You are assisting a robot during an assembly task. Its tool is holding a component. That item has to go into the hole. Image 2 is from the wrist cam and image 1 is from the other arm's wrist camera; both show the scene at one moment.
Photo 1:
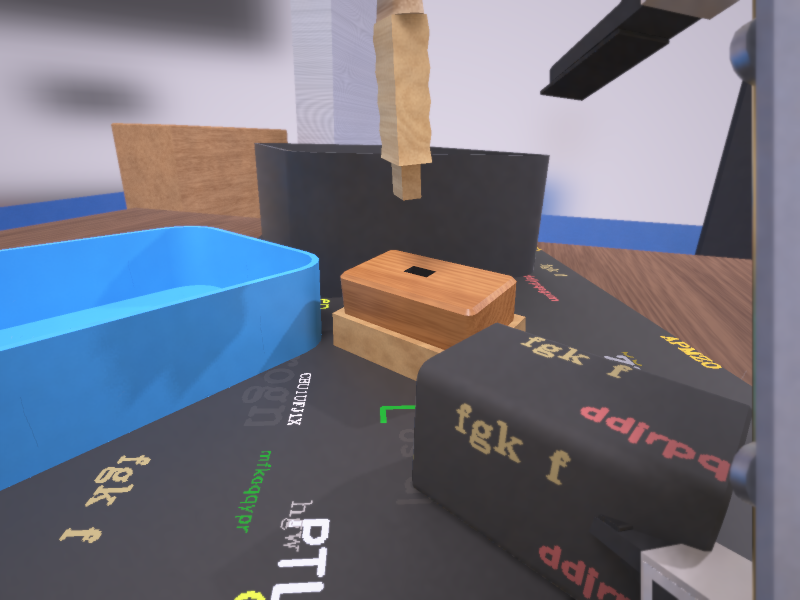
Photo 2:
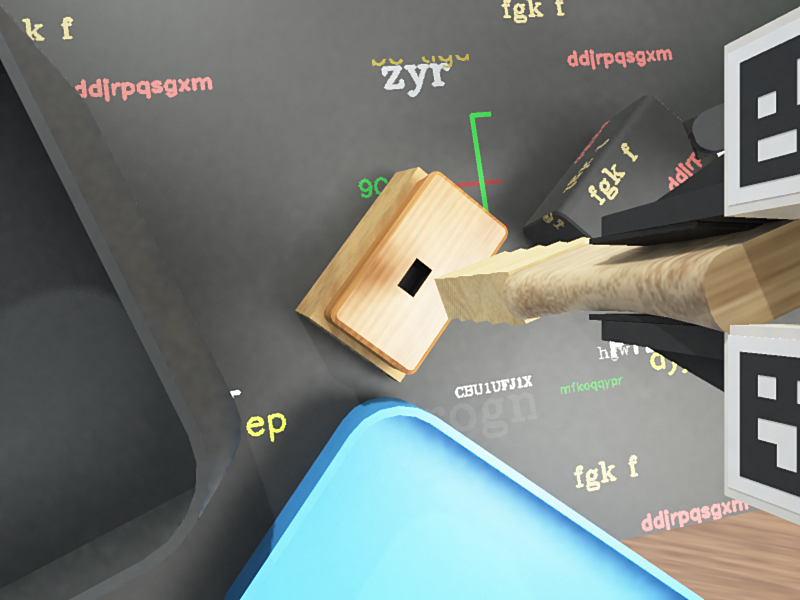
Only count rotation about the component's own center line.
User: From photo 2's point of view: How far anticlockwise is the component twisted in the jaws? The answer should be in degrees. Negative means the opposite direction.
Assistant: 21

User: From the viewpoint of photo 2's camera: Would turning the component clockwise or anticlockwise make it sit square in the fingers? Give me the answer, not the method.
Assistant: clockwise

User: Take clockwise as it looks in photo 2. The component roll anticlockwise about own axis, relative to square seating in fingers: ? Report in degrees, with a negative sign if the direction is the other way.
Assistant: 21

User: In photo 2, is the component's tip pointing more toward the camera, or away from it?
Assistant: away
